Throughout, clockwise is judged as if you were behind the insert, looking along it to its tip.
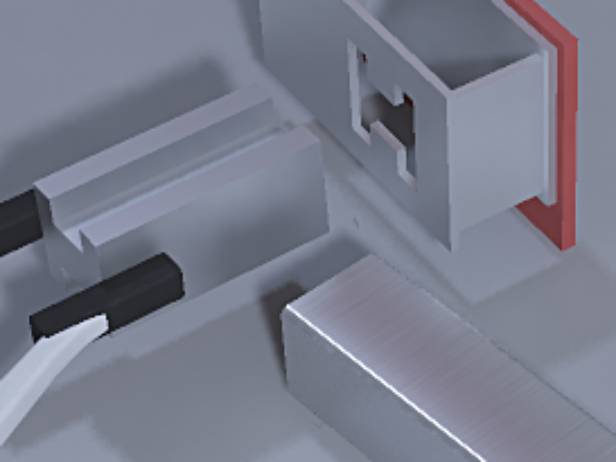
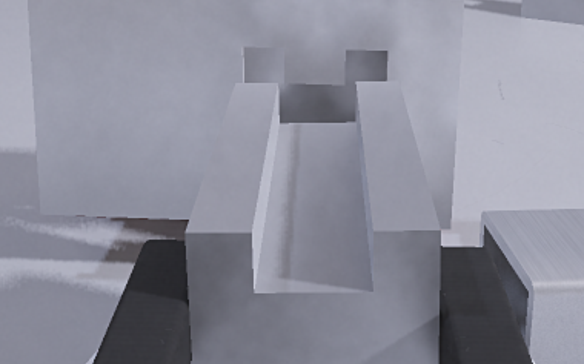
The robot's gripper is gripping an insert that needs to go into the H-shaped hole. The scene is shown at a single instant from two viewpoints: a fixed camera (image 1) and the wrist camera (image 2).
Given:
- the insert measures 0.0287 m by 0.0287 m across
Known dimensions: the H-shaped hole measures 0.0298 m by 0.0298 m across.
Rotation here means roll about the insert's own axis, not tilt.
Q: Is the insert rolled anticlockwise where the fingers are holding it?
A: Yes
